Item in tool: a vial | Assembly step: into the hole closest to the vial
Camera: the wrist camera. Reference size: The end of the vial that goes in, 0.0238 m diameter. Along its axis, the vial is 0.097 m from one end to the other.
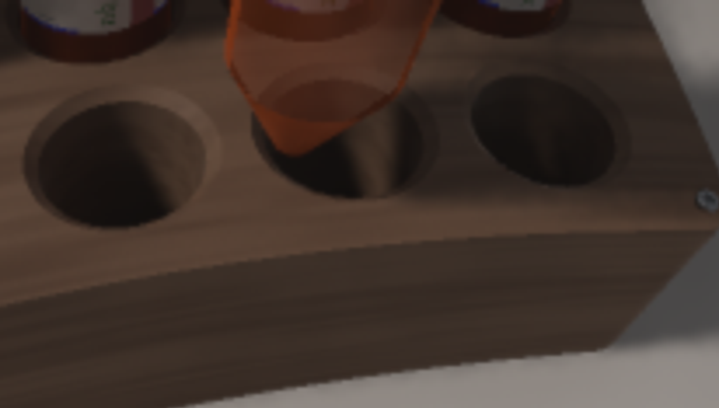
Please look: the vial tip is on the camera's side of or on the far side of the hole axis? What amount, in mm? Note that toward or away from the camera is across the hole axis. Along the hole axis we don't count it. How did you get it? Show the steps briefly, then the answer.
Tip at [293, 139], hole at [346, 128]
Gap along the axis ≈ 1.6 mm
Pushed straight in, it lands at [291, 145]
Its miss has a component of 28.9 px towards the camera
Scale that way ≈ 4.94 px/mm
Offset = 28.9 / 4.94 = 5.9 mm
Answer: 5.9 mm to the camera's side
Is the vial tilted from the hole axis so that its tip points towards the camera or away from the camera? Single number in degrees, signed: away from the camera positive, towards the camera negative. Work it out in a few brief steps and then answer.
If it were straight, the vial would be seen about 40° from end-on
It's seen about 35° from end-on
Its upper end leans 40 - 35 = 5° towards the camera, so its tip points away from the camera
Answer: +5
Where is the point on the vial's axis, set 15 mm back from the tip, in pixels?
[310, 79]
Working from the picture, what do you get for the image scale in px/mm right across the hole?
6.7
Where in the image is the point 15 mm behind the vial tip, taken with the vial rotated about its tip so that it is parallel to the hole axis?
[310, 73]
